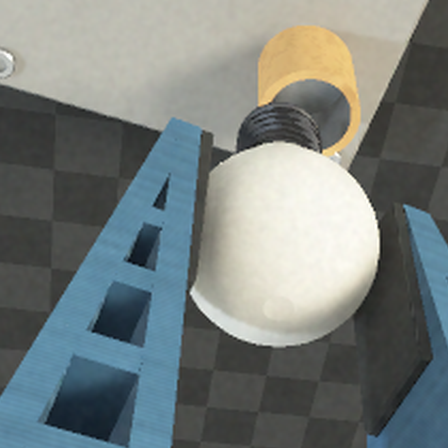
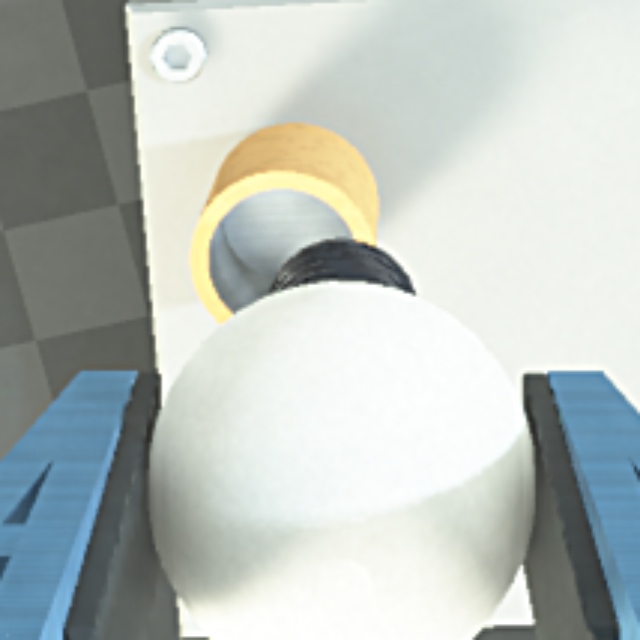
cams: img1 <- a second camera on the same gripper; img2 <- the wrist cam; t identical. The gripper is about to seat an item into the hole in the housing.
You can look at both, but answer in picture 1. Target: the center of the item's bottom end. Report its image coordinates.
(279,137)

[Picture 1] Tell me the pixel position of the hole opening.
(309,116)

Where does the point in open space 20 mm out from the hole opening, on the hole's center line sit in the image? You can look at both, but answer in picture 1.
(315,179)

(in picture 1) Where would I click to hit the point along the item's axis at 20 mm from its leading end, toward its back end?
(279,203)

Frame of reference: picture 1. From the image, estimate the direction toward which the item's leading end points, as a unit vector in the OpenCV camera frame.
[-0.02, -0.57, 0.82]

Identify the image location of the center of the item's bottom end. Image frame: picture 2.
(341,307)

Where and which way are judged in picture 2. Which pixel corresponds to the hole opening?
(283,261)

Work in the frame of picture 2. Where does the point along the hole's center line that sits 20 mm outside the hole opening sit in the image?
(266,342)

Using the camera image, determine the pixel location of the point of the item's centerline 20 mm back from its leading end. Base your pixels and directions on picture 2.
(341,408)

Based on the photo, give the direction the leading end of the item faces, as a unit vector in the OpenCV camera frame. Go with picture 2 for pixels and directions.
[0.00, -0.20, 0.98]

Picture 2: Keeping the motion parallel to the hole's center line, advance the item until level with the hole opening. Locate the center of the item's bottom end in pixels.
(345,263)

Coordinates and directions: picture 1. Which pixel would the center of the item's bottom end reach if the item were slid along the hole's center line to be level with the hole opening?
(277,104)

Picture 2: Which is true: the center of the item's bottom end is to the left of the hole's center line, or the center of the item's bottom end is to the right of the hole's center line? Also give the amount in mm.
6.1 mm right

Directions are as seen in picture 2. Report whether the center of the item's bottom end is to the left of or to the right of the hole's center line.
right

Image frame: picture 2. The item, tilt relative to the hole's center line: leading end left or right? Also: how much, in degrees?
2.1 deg left

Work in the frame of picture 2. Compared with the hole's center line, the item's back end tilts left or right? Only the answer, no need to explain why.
right

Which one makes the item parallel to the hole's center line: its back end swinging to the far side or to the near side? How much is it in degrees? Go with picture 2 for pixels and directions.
1.2 deg to the near side

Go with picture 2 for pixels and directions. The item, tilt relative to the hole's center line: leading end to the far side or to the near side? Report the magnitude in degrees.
1.2 deg to the near side

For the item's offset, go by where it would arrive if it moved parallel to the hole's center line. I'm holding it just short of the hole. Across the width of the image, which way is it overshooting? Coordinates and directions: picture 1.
To the left.
